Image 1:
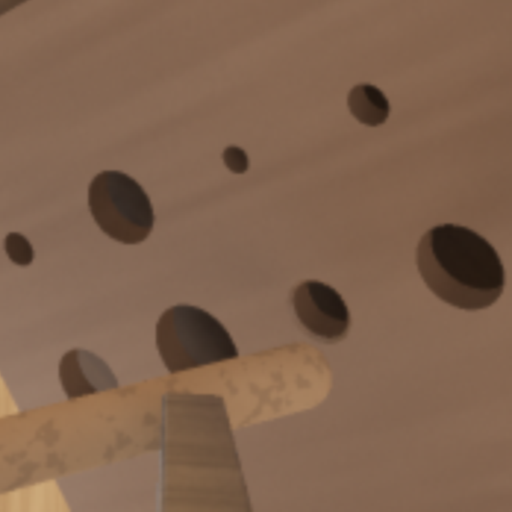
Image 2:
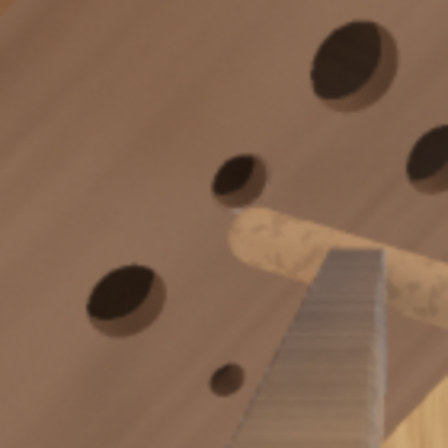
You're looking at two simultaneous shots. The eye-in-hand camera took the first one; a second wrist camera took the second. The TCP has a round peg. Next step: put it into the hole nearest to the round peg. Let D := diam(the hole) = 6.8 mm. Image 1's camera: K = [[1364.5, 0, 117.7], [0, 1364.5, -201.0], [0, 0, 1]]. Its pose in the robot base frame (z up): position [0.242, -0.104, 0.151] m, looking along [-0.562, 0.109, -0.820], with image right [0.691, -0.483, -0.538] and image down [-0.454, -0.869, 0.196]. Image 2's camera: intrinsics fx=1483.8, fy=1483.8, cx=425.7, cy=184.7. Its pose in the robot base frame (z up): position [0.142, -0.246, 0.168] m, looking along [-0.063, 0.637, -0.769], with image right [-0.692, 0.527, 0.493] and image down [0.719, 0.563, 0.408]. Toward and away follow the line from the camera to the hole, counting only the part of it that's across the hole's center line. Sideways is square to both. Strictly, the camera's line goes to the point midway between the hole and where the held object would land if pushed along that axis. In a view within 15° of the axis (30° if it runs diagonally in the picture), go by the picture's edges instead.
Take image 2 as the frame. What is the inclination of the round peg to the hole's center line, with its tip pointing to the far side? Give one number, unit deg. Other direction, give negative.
-21
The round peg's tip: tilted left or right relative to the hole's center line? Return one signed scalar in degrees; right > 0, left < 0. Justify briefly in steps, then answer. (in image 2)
Tip at (233, 229)
20 mm back along its center line: (392, 279)
If it were straight, that would be at (312, 315)
The difference has a component of 83.4 px right
At about 9.8 px/mm, that's 83.4 / 9.8 = 8.5 mm
Its back end leans asin(8.5 / 20) = 25° that way, so its tip points left
So: -25
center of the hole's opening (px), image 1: (318, 311)
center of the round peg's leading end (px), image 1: (325, 368)
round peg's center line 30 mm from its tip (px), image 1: (62, 439)
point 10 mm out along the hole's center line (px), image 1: (279, 358)
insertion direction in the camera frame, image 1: [0.54, -0.20, 0.82]
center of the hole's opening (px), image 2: (242, 183)
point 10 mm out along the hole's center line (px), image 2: (277, 220)
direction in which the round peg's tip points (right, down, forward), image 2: [-0.88, -0.25, 0.40]
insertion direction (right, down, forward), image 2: [-0.49, -0.41, 0.77]
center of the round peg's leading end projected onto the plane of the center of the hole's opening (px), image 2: (203, 195)
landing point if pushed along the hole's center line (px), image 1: (359, 325)
